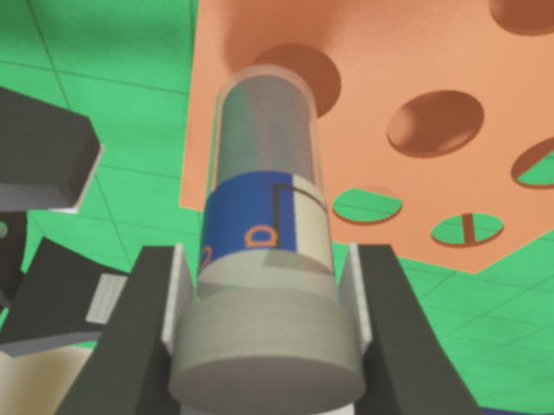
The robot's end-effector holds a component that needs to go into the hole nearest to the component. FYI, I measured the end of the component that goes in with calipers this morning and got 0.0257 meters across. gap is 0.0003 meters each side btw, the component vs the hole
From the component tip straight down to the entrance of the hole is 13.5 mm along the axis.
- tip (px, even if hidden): (264, 111)
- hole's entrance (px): (293, 87)
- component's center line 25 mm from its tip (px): (265, 180)
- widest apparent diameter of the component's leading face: 91 px
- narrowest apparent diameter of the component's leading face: 80 px
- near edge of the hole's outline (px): (300, 43)
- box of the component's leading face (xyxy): [219, 67, 310, 147]
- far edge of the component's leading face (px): (261, 148)
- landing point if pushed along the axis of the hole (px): (270, 74)
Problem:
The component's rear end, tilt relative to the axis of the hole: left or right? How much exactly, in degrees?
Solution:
6 degrees right
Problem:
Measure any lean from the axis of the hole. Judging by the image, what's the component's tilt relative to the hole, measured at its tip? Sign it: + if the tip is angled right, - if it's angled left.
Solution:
-6°
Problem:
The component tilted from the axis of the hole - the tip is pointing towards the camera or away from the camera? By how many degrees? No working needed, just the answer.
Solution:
9 degrees away
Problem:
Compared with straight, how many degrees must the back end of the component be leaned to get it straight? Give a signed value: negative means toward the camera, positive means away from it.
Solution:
+9°
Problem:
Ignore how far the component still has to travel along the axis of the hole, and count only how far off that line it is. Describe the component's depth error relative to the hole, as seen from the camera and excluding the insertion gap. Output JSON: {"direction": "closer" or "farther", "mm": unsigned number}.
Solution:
{"direction": "closer", "mm": 3}
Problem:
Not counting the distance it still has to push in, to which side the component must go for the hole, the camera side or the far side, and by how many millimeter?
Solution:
To the far side, 3 mm.
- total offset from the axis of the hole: 7 mm
